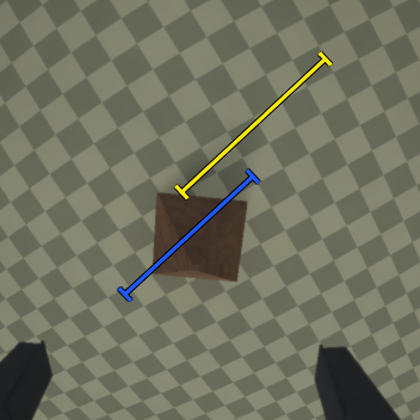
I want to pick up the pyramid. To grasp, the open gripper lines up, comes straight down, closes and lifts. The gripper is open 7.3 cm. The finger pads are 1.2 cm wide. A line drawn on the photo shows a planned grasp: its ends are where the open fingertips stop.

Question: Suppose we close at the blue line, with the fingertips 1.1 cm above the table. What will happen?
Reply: It slips out of the fingers as they lift.
